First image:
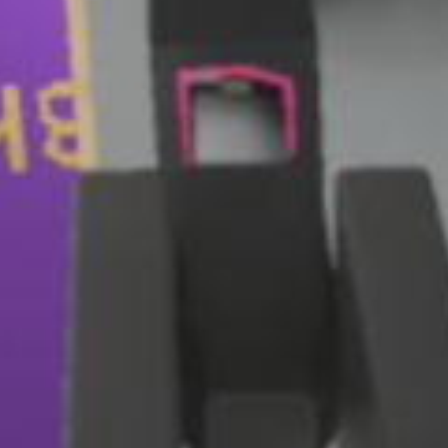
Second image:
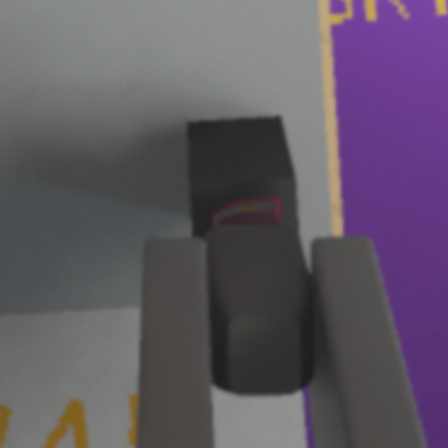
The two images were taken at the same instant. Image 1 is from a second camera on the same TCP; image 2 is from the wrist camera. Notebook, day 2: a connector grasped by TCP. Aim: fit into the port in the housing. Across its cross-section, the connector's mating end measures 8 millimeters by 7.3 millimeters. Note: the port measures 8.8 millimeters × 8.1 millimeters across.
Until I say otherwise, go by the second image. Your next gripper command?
Twist the connector 3.1° counterclockwise, as seen from its back end. Then slide it straight in.
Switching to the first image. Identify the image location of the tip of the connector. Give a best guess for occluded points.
[238, 130]
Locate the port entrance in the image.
[237, 119]
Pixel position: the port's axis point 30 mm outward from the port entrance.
[260, 377]
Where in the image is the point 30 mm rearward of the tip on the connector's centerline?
[258, 402]
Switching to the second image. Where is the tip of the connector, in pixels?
[246, 240]
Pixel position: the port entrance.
[246, 236]
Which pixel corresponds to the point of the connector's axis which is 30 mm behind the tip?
[262, 342]
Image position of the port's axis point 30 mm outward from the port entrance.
[259, 343]
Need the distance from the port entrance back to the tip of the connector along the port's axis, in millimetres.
1.5 mm
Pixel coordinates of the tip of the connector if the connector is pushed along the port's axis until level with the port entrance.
[246, 236]
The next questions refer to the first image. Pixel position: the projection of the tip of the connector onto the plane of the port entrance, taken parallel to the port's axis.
[237, 119]
